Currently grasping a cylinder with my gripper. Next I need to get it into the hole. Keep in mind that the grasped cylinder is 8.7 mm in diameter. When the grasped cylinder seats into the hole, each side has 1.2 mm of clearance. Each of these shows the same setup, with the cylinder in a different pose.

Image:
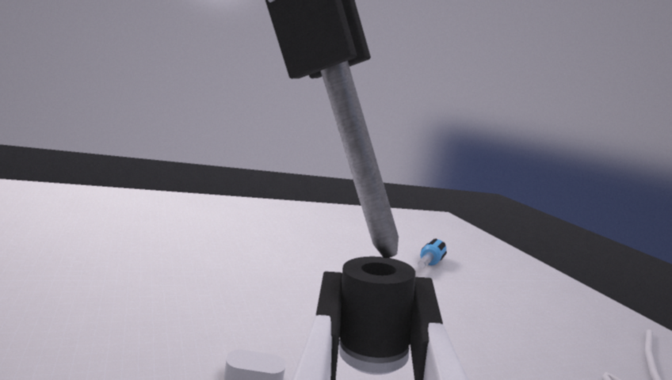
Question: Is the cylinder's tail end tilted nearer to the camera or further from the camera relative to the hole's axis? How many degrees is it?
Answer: Further, 1°

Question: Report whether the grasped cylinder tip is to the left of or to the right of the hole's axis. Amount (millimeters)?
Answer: Right, 3.3 mm

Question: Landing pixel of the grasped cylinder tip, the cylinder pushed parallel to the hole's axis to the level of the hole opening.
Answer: [389, 265]

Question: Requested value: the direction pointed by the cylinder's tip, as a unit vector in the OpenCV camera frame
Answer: [0.29, 0.94, 0.15]

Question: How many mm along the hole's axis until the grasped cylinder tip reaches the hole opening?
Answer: 3.5 mm

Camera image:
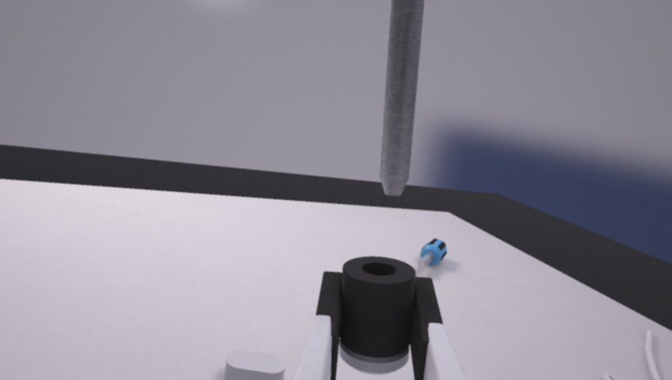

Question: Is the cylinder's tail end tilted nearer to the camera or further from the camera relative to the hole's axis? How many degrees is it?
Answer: Nearer, 4°

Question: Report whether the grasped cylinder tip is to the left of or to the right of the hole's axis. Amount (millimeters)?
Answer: Right, 2.8 mm

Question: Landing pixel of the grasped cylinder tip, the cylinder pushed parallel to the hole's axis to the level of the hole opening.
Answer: [387, 271]

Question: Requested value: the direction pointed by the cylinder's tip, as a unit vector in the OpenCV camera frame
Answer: [-0.03, 0.96, 0.29]

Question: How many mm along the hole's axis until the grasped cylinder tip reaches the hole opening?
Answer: 24.8 mm

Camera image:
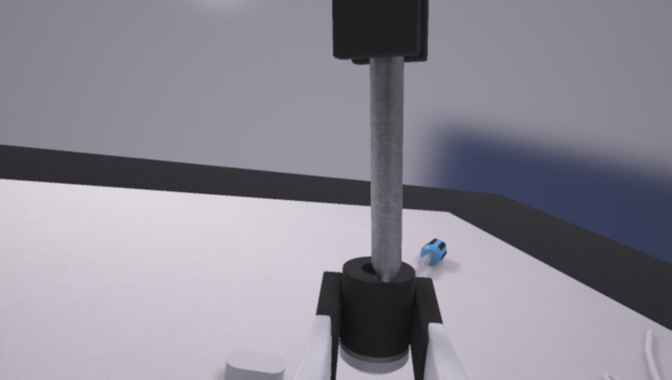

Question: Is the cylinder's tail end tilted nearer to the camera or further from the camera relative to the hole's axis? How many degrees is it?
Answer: Nearer, 4°

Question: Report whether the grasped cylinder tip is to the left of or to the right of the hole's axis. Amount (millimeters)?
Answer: Right, 2.5 mm

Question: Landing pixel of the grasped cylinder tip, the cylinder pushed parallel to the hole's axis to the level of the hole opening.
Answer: [386, 283]

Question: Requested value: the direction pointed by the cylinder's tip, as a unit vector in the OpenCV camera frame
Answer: [0.03, 0.96, 0.28]

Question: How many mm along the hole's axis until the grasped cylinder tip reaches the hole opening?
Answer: 1.4 mm

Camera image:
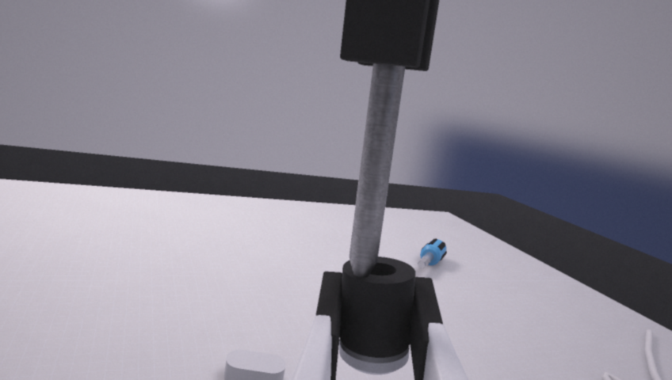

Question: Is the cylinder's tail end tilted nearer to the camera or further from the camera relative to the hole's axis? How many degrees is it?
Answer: Nearer, 1°

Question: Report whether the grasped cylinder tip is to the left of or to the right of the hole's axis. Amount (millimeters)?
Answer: Left, 5.3 mm

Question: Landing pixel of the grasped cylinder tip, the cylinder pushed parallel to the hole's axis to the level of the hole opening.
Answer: [361, 275]

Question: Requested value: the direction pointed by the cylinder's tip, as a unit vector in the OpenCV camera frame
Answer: [-0.11, 0.96, 0.25]

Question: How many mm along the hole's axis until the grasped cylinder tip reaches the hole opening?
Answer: 0.3 mm

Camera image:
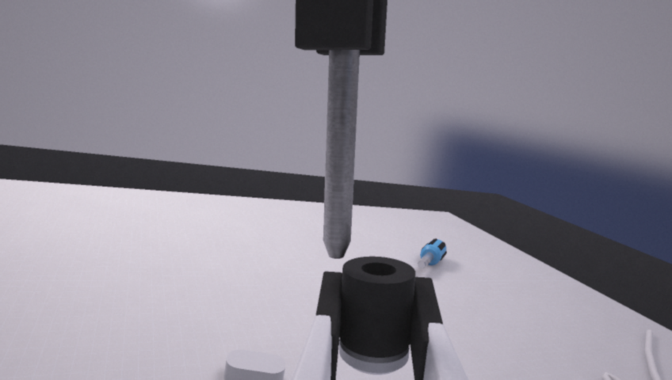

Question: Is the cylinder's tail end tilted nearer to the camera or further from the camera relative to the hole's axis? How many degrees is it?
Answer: 0°

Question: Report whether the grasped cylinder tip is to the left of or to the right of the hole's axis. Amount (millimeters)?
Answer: Left, 13.5 mm

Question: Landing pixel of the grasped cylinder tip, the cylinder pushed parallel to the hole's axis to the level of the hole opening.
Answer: [335, 268]

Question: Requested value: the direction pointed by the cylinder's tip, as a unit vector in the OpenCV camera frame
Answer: [-0.03, 0.97, 0.22]

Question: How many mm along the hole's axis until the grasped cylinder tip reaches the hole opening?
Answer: 4.0 mm

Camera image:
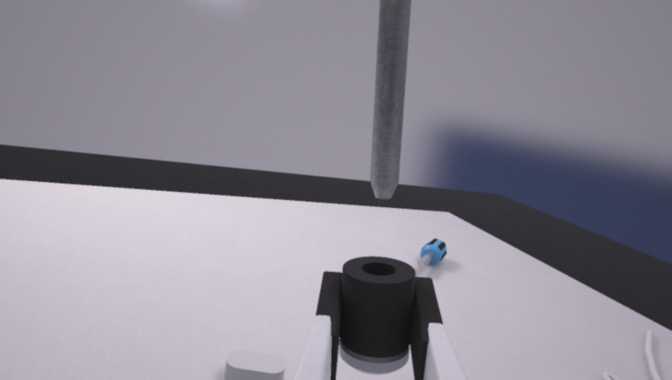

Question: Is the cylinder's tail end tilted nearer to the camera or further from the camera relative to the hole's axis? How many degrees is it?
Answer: 0°

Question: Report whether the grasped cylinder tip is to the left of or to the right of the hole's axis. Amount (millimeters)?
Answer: 0.0 mm

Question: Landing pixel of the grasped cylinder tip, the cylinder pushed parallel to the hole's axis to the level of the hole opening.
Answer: [378, 268]

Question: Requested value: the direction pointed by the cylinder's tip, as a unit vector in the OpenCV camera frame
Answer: [-0.03, 0.97, 0.22]

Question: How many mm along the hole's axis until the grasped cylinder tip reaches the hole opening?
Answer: 23.2 mm

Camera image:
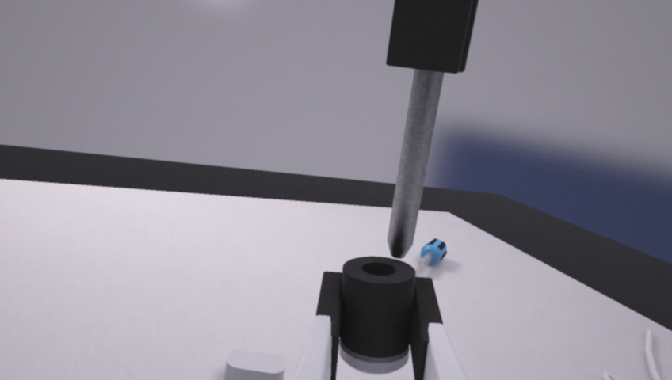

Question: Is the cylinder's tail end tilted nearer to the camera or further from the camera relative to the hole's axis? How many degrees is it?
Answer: Nearer, 6°

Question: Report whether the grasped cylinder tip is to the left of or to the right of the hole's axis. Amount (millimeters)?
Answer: Right, 5.7 mm

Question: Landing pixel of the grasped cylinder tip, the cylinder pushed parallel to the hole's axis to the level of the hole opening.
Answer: [397, 257]

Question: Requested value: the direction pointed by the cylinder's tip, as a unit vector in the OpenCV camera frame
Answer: [-0.10, 0.94, 0.33]

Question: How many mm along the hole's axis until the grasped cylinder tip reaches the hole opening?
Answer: 0.9 mm

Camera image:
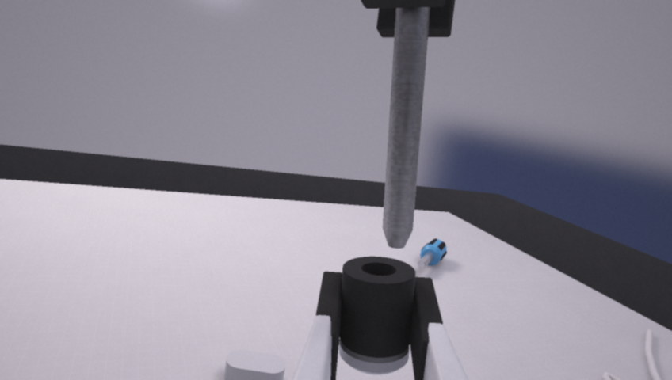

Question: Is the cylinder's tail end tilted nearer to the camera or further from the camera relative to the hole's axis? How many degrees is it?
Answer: 0°

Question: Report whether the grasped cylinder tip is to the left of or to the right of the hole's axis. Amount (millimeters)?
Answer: Right, 4.8 mm

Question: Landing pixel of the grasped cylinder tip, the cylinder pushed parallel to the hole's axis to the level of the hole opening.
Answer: [393, 281]

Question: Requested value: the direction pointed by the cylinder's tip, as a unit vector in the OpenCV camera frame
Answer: [-0.03, 0.97, 0.22]

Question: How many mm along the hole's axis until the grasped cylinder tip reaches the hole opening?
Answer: 11.1 mm
